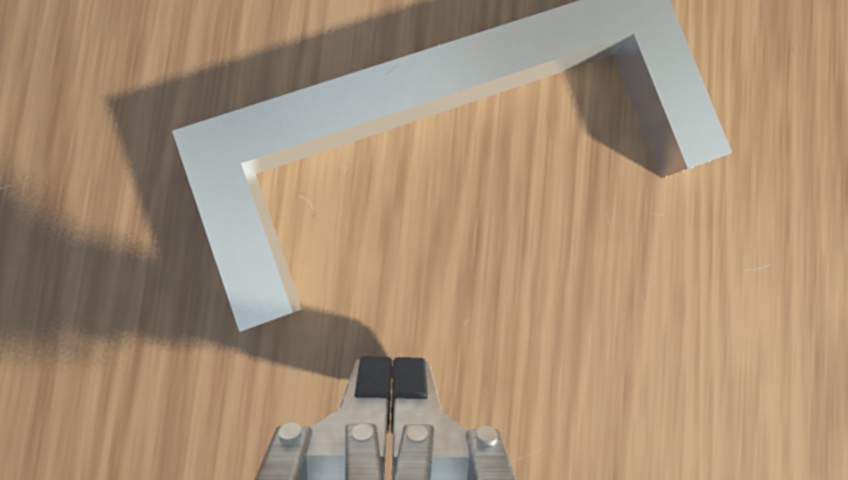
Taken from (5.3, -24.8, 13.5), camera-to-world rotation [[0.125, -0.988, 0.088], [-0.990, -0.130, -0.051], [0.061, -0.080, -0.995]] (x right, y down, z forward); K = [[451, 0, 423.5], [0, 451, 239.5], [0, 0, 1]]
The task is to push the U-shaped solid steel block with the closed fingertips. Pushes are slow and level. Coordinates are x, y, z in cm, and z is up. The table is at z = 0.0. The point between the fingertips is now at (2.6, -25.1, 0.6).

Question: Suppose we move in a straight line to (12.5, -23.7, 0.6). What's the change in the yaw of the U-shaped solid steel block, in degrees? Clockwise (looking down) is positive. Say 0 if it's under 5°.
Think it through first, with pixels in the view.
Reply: The push goes from (392, 375) to (389, 29).
In the view, it goes mostly up.
The center of mass is at (446, 114).
The push's line passes left of the center of mass.
Pushing up, left of the center of mass, turns it clockwise.
Answer: 22
